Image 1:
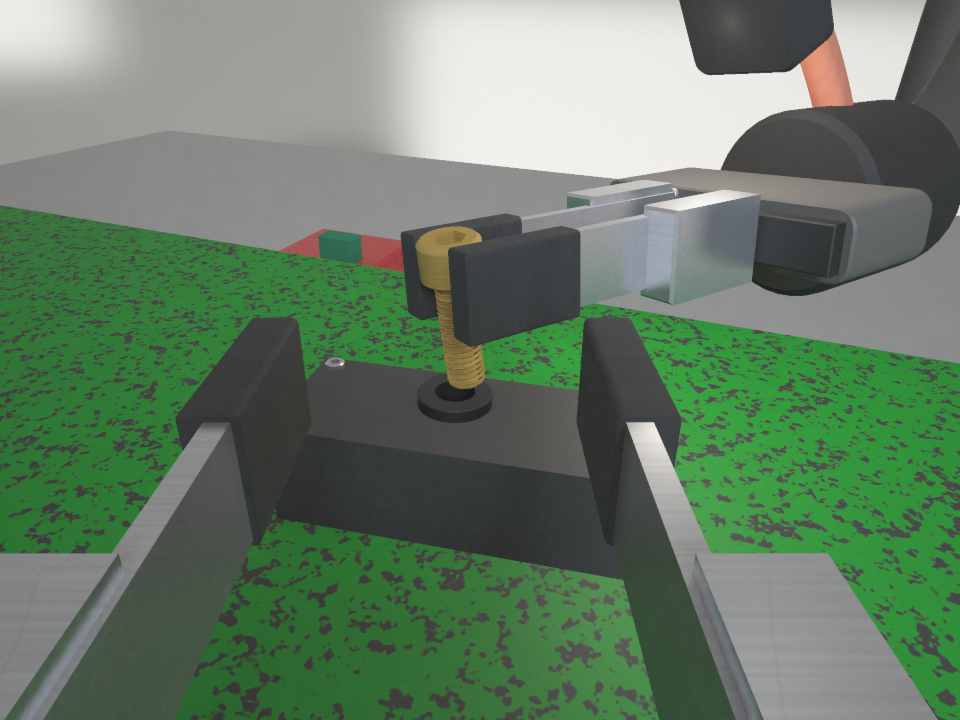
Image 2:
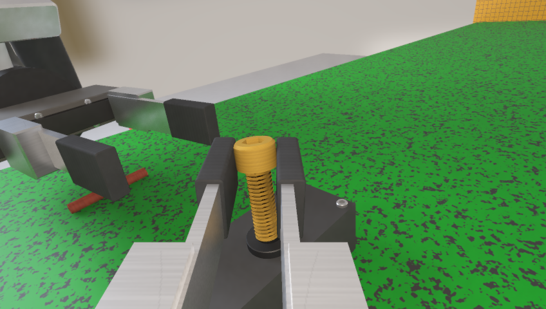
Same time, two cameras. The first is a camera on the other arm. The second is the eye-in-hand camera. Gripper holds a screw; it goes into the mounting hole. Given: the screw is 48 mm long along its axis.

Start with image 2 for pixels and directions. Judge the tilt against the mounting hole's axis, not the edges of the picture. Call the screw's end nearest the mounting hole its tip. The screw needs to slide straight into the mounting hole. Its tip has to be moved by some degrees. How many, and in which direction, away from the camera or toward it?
8 degrees, away from the camera.
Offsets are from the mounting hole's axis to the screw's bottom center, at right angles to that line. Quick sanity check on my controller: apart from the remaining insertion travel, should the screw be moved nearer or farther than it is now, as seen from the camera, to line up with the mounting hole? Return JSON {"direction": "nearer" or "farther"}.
{"direction": "farther"}
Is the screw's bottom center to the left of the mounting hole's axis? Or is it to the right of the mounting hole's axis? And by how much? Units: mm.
Left, 1.0 mm
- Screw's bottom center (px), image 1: (466, 379)
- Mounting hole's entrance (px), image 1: (455, 391)
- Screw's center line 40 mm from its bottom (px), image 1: (451, 263)
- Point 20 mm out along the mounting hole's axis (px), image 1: (455, 334)
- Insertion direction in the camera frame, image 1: [-0.03, 0.88, 0.47]
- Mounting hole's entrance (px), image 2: (269, 234)
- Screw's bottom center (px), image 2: (267, 234)
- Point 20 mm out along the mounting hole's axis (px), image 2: (263, 202)
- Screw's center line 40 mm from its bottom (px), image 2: (256, 157)
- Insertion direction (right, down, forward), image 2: [0.12, 0.88, 0.45]
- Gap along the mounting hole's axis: 3.4 mm
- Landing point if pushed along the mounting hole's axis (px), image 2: (268, 240)
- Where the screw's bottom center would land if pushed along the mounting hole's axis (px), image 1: (466, 388)
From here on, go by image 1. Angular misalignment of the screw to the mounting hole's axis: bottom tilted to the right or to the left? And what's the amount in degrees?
Right, 7°
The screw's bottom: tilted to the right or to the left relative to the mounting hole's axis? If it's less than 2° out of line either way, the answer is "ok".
Right
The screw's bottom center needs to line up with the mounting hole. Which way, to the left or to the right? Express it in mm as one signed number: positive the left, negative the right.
3.6
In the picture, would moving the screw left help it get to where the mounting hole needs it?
Yes
